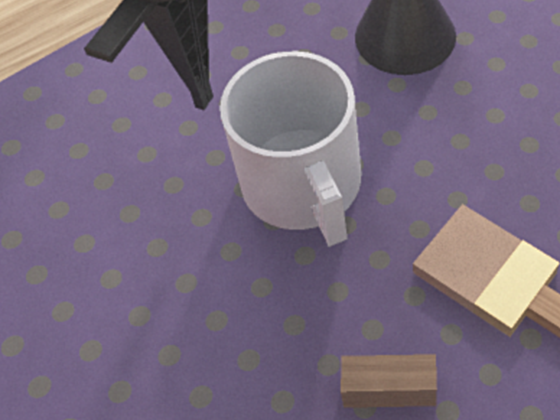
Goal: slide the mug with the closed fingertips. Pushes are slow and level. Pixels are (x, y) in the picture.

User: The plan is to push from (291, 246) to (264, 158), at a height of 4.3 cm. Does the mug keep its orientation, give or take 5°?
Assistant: No
